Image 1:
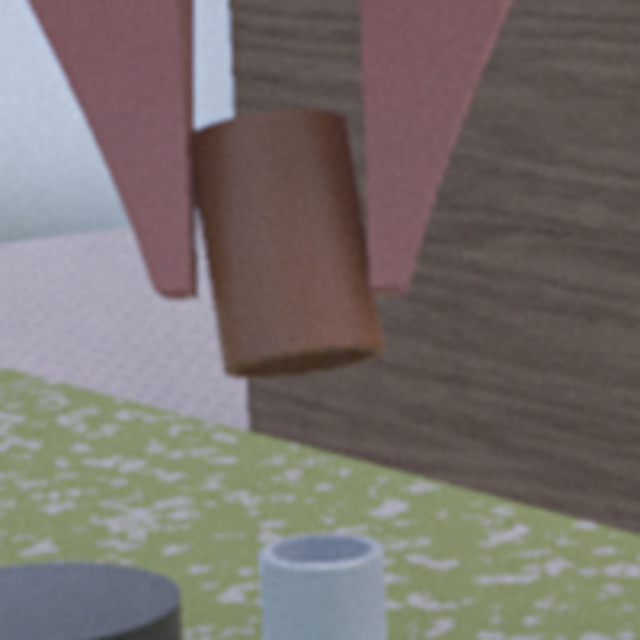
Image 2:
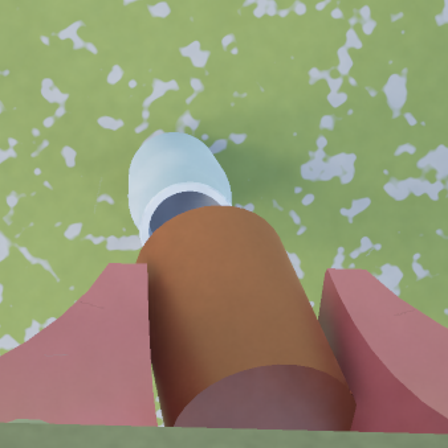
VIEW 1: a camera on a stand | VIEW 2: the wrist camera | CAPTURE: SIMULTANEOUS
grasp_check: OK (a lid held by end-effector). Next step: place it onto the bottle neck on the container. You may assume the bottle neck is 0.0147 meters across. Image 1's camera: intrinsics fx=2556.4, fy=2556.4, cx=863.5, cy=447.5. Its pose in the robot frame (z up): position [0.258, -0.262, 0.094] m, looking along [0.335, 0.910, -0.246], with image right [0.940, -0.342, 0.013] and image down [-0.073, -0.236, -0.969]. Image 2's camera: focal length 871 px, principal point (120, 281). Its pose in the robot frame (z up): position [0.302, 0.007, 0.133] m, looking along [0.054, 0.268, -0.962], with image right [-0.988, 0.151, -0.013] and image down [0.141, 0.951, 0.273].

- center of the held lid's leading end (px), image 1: (304, 363)
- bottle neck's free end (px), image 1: (321, 549)
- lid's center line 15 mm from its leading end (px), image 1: (284, 239)
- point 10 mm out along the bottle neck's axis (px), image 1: (318, 468)
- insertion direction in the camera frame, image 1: [-0.01, 0.97, 0.25]
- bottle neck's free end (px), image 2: (188, 230)
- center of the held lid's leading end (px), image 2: (209, 268)
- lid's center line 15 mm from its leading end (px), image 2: (235, 347)
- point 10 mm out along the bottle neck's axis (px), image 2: (193, 246)
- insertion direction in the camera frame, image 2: [0.01, -0.27, 0.96]
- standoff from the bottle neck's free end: 22.9 mm
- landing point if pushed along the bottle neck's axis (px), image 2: (196, 228)
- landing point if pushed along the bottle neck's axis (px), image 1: (312, 550)
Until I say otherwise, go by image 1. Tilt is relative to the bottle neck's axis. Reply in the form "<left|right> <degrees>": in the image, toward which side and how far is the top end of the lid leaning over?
left 7
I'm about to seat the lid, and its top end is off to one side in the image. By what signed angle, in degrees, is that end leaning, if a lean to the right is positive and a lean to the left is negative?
-7°
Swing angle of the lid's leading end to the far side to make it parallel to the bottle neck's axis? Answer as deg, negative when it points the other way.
21
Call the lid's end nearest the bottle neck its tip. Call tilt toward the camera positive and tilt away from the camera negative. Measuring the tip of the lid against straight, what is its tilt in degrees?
+21°
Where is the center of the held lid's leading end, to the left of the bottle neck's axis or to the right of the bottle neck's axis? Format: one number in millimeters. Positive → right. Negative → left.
-1.1
